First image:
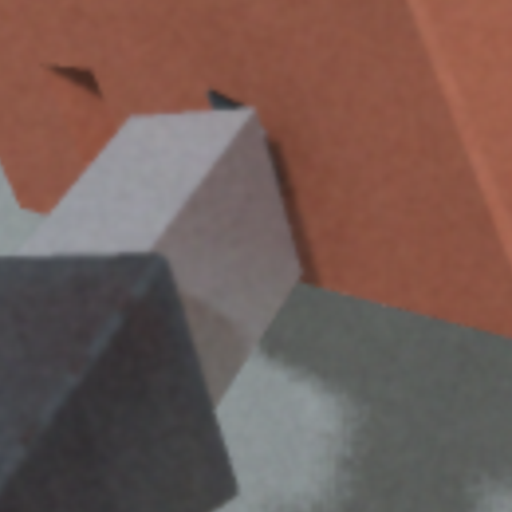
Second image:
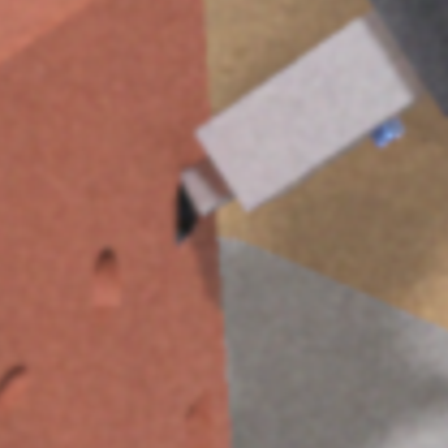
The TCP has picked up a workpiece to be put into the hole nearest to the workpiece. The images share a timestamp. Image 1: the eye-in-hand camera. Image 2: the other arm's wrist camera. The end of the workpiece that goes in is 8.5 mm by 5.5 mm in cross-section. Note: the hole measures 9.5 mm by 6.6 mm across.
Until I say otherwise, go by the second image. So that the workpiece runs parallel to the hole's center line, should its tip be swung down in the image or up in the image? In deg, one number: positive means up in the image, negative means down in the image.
33

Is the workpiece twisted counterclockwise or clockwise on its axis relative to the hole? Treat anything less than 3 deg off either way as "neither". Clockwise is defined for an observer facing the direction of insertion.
clockwise

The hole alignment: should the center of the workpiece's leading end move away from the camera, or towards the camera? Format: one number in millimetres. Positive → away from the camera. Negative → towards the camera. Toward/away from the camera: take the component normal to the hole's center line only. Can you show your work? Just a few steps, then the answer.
The second image: tip at (200, 192), hole at (185, 210)
The first image: tip at (242, 158), hole at (246, 143)
Let g be the gap along the axis, d the offset away from the second image's camera, and s the offset downward in the second image
s ≈ -2.1 mm
In the second image it looks 1.7 mm out along the axis: 0.96 g + 0.28 d = 1.7
In the first image it looks 0.9 mm across the axis (down is positive): 0.81 d - 0.59 s = 0.9
Solving: g = 1.9 mm, d = -0.4 mm
Answer: 0.4

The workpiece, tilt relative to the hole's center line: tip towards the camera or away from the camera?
away
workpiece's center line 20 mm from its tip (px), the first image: (147, 289)
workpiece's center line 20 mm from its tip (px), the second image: (337, 98)
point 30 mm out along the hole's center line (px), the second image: (439, 214)
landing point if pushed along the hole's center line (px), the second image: (184, 191)
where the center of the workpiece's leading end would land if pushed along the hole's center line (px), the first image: (261, 147)
